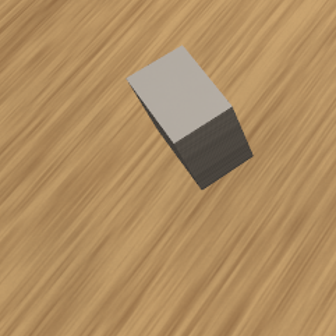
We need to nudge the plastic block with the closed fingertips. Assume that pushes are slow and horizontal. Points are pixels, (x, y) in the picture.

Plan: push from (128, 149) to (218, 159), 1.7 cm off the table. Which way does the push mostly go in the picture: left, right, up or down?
right

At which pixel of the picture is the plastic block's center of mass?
(192, 118)

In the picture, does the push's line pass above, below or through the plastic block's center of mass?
Below it

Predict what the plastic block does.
It slides, and turns counterclockwise by about 35° (seen from above).
